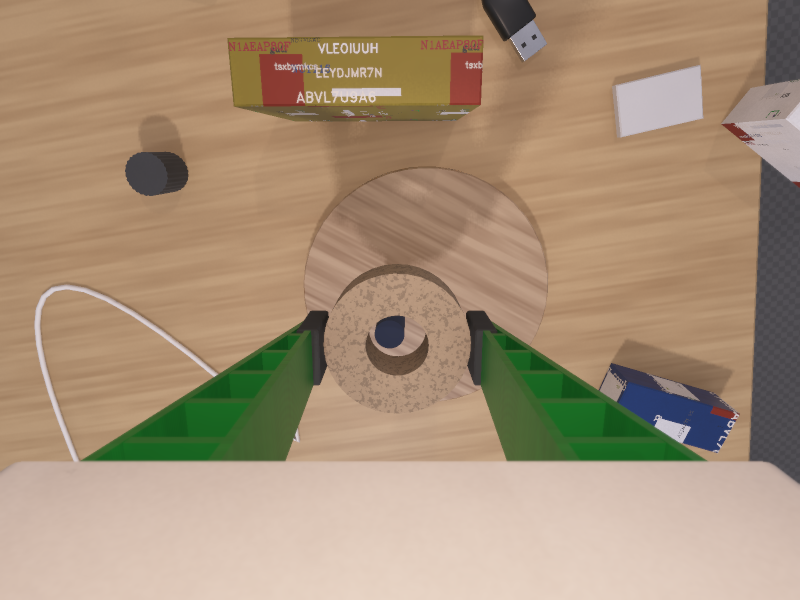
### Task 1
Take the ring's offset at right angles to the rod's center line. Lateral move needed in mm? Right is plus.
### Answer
-2.9 mm
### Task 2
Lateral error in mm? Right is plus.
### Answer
2.9 mm
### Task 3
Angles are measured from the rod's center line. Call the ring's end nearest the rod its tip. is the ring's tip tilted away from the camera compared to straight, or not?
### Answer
yes
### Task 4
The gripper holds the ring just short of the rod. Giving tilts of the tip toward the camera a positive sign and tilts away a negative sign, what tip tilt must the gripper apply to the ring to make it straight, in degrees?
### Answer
+3°
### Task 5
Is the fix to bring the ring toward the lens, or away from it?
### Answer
Away from the lens, 3.1 mm.
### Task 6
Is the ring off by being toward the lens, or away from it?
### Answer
Toward the lens, 3.1 mm.
